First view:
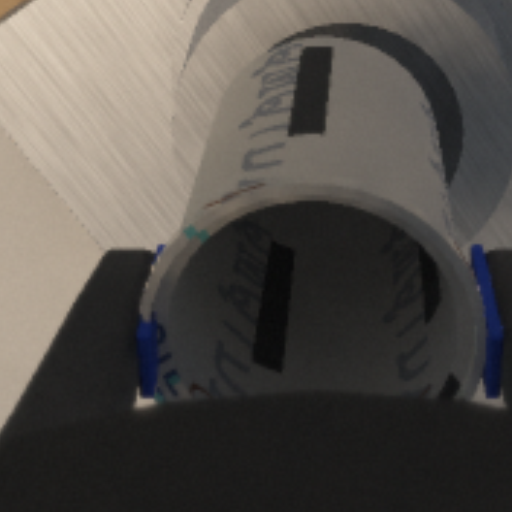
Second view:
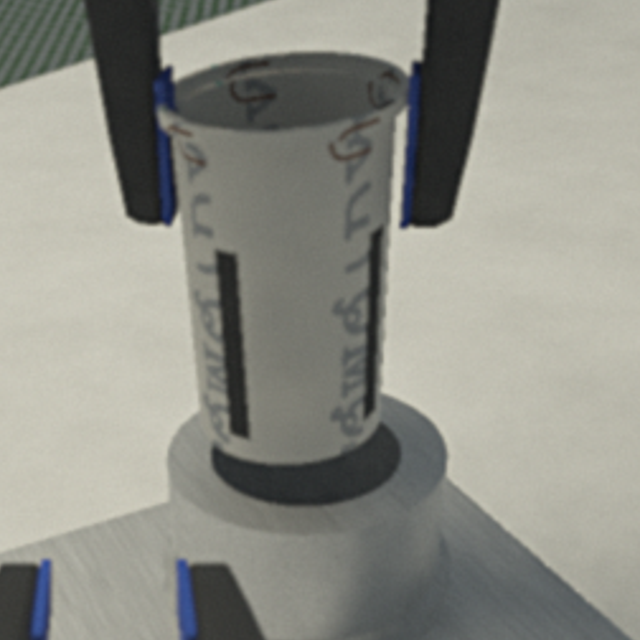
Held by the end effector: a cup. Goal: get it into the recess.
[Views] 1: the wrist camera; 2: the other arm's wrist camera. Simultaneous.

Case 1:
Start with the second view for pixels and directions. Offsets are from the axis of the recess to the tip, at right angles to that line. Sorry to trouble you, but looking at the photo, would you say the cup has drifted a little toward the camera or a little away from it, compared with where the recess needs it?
away
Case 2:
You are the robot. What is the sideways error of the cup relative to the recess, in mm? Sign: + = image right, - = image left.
-2 mm
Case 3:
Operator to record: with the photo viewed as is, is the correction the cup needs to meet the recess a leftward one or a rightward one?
Rightward
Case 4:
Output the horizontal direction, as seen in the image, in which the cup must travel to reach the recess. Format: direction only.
right
